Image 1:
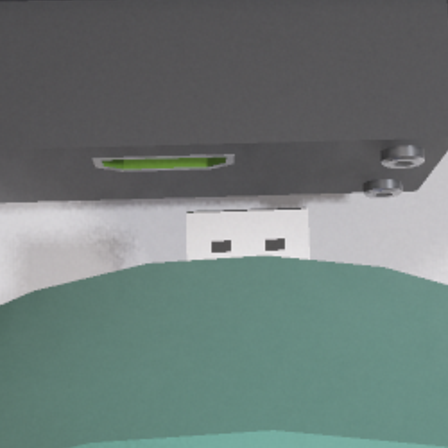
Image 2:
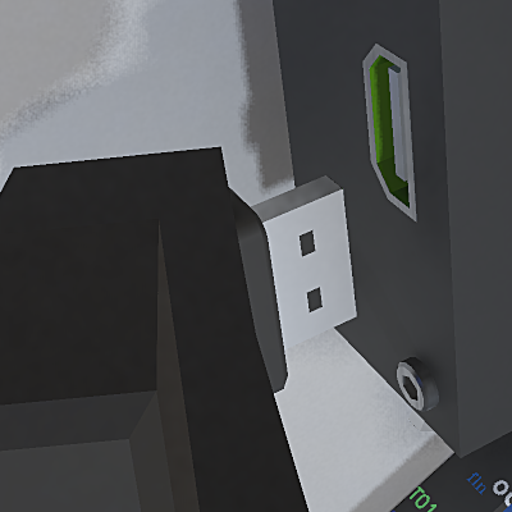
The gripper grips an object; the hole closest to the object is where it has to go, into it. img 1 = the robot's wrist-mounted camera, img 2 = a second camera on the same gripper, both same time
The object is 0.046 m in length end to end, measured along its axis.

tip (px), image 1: x=246, y=212
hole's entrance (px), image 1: x=164, y=163
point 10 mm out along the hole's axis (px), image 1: x=166, y=247
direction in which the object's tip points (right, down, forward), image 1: [-0.04, -0.97, 0.24]
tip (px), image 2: x=338, y=241
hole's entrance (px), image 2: x=389, y=128
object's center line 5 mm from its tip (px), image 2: x=290, y=262
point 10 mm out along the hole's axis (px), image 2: x=291, y=168
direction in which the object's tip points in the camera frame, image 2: [0.89, -0.32, 0.33]
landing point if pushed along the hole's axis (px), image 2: x=396, y=216
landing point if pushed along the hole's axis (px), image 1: x=245, y=160
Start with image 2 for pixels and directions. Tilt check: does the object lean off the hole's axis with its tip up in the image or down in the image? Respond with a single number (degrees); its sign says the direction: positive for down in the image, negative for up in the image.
0
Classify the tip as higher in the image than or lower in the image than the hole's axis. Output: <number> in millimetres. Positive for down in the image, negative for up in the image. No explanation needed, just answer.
7.4
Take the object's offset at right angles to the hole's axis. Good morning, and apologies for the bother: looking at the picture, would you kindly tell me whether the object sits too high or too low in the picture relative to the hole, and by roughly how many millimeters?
Too low, by 7.4 mm
